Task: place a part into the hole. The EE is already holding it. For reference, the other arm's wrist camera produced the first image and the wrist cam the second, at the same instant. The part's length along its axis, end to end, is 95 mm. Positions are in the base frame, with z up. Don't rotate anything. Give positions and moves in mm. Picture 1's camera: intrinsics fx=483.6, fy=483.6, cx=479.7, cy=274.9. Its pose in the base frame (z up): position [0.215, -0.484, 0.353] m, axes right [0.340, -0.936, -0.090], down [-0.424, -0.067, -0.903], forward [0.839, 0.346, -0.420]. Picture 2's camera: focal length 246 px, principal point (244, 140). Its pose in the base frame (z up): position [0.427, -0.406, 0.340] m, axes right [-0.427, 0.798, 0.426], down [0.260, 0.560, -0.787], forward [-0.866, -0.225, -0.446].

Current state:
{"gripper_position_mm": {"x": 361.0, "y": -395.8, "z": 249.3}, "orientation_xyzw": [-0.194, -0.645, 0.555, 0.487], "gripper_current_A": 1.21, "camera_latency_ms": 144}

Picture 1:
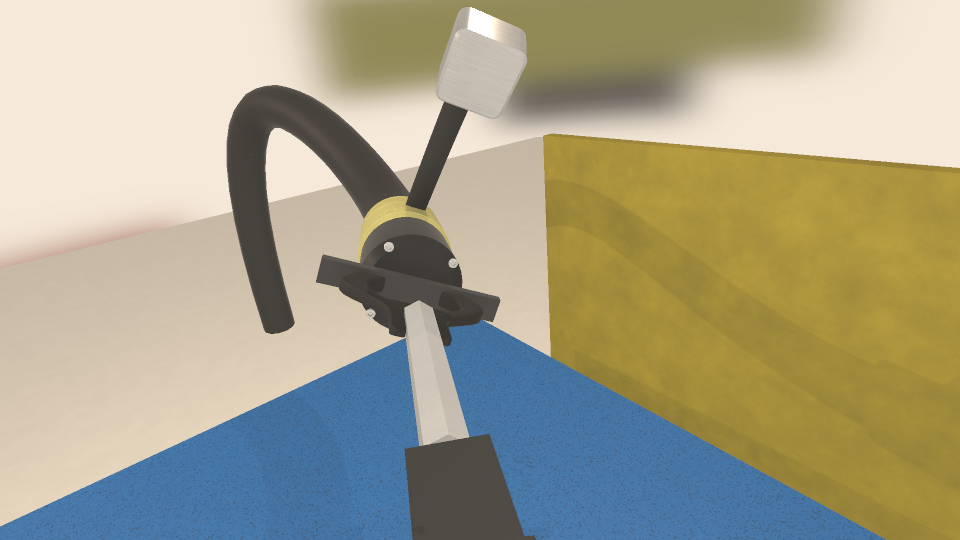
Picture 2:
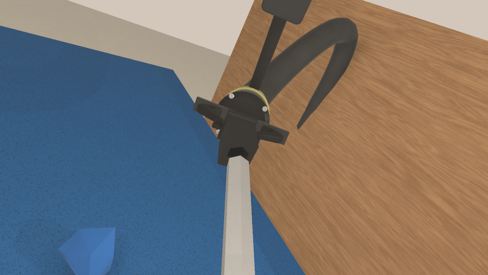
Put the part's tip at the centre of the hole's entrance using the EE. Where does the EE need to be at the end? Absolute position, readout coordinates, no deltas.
{"x": 354.2, "y": -400.0, "z": 249.8}
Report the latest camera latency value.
144 ms
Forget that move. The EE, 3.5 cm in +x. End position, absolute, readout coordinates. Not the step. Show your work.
Now at {"x": 361.0, "y": -395.8, "z": 249.3}
Move by {"x": 35.0, "y": 0.0, "z": 0.0}
x: 361.0 + 35.0 = 396.0
y: -395.8 + 0.0 = -395.8
z: 249.3 + 0.0 = 249.3
=> {"x": 396.0, "y": -395.8, "z": 249.3}
